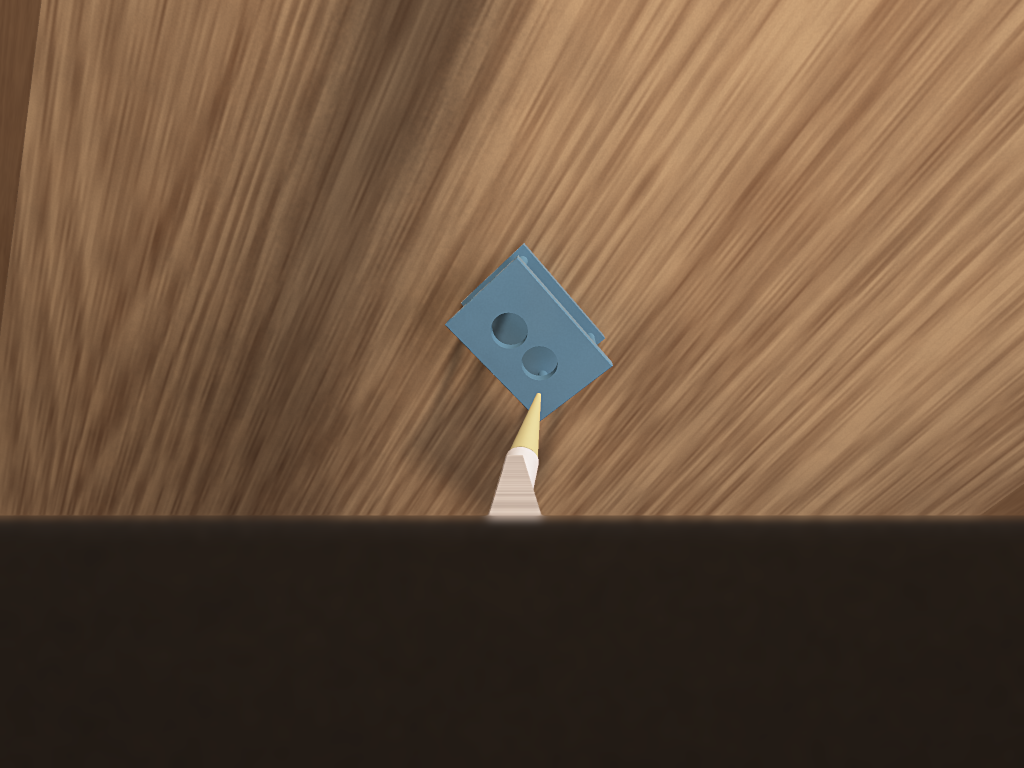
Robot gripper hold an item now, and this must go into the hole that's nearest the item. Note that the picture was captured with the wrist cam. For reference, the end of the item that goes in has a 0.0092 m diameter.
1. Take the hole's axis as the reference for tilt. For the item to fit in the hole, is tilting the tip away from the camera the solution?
Yes
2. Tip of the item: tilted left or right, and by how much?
Right by 5°
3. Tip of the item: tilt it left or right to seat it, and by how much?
Left by 5°
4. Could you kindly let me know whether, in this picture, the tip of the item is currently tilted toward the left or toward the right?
The tip is tilted toward the right.
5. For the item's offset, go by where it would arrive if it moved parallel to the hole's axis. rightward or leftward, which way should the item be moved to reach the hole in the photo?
leftward
